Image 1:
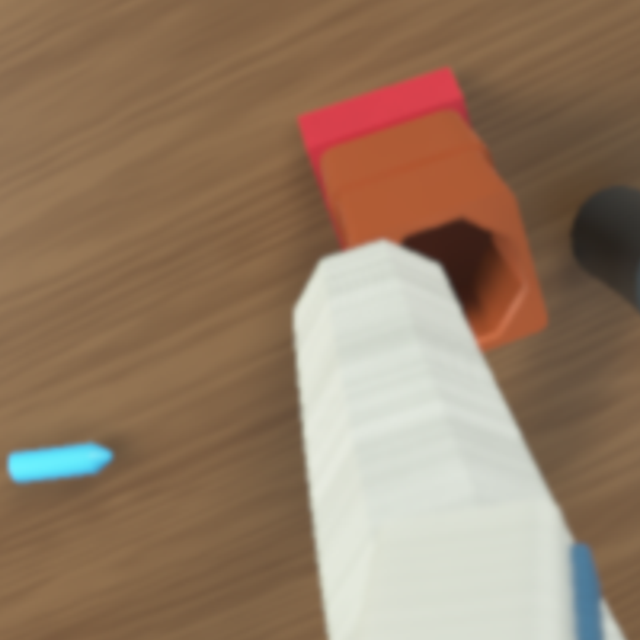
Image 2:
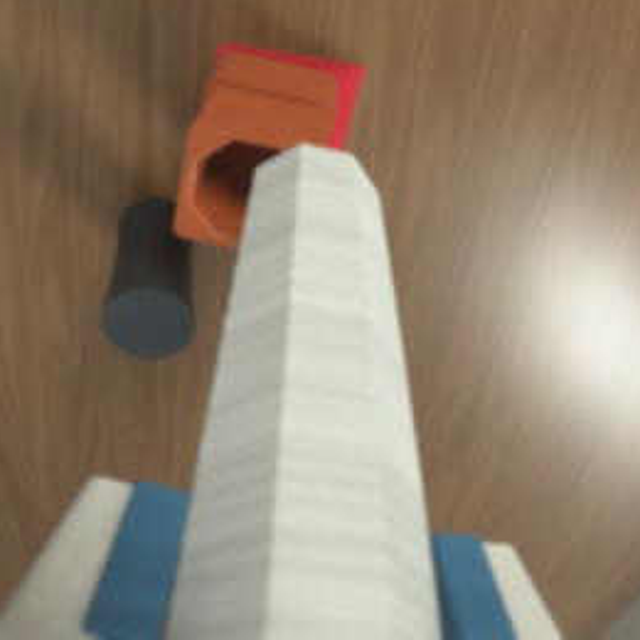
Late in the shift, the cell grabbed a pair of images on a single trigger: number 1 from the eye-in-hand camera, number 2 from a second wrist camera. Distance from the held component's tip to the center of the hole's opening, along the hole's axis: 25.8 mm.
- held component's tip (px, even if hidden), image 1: x=375, y=313
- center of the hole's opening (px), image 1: x=454, y=288
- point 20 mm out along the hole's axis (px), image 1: x=477, y=334
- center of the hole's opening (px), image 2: x=246, y=195
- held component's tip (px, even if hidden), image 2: x=312, y=201
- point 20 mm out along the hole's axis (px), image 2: x=235, y=234
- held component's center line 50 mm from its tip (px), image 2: x=307, y=354
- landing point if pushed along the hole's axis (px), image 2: x=317, y=151
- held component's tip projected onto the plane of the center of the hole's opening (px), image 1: x=357, y=253
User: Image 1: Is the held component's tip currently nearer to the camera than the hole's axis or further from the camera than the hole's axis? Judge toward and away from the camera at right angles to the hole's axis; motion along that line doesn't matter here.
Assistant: nearer
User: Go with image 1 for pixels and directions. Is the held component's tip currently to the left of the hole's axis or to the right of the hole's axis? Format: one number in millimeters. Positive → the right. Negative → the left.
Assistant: -15.7
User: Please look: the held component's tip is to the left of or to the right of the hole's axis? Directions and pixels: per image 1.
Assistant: left
